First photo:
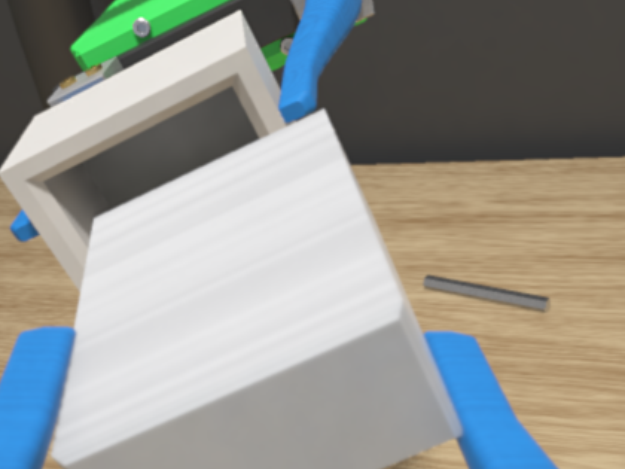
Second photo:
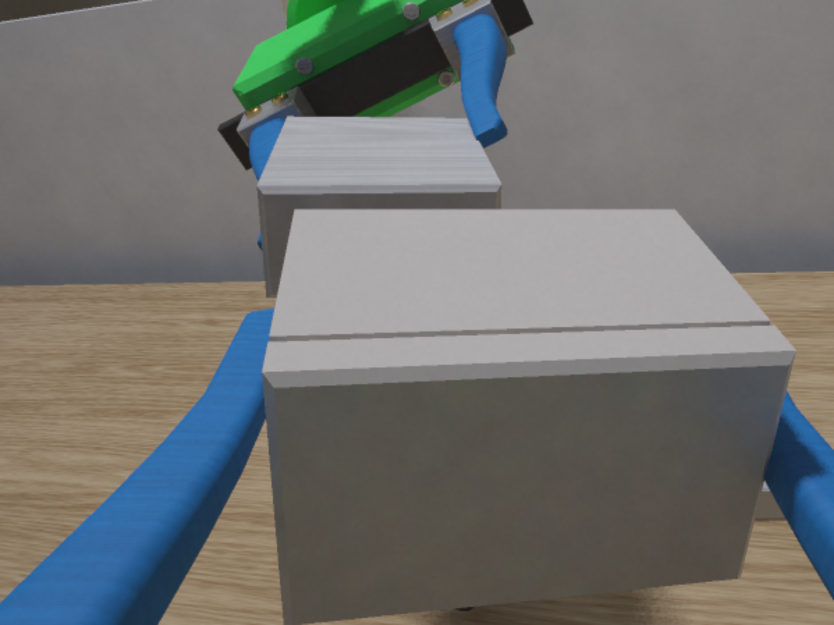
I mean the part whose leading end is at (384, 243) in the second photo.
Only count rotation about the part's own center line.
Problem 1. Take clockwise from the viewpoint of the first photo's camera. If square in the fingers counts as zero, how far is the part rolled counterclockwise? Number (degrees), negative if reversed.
+28
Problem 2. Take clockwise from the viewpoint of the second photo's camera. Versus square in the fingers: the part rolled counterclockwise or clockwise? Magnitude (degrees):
clockwise, 28°
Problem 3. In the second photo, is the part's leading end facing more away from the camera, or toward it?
toward
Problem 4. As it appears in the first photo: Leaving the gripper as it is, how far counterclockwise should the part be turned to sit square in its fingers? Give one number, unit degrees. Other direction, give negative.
-28
